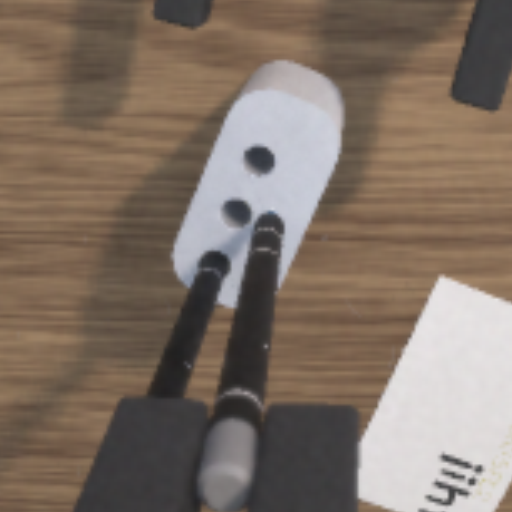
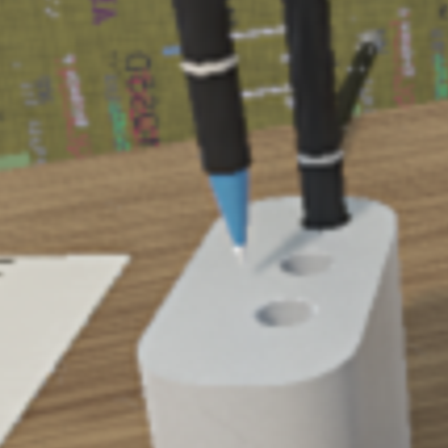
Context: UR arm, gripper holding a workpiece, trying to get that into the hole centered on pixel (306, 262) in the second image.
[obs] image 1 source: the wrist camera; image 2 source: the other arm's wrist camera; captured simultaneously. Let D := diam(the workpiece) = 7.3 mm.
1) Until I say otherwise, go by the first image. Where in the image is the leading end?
(272,210)

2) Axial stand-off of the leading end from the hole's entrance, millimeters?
1.8 mm

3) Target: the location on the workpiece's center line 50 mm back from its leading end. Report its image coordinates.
(262,264)

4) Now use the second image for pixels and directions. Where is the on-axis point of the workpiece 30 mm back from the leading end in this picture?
(213,80)

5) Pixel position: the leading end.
(244,267)

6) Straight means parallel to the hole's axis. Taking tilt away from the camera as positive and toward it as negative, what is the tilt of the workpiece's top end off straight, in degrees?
-4°

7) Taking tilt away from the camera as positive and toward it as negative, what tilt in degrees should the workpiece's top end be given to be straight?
+4°

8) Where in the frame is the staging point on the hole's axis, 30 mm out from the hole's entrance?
(287,73)

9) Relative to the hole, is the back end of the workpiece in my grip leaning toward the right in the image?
No

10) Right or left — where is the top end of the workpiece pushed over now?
It is pushed over to the left.

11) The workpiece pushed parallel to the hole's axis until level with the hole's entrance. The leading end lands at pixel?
(245,278)

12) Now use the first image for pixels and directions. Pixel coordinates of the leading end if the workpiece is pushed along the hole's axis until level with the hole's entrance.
(272,208)

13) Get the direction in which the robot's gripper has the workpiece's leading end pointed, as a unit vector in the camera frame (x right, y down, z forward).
[-0.06, -0.27, 0.96]

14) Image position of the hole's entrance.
(235,214)

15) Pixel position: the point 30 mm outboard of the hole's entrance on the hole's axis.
(221,252)

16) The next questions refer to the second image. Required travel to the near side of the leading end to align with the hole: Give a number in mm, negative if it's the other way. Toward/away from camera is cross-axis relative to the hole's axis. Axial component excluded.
-3.0

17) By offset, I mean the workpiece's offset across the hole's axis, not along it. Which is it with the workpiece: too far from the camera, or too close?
Too close to the camera, 3.0 mm.
